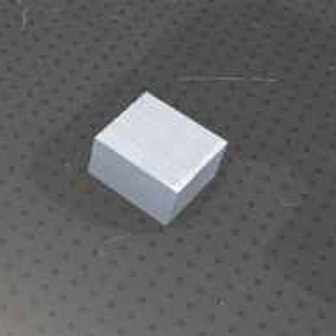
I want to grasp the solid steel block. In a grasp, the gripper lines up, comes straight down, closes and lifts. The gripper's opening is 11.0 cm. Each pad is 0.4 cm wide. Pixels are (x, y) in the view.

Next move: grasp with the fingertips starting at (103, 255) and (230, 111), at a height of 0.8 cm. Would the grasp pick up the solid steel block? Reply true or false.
true
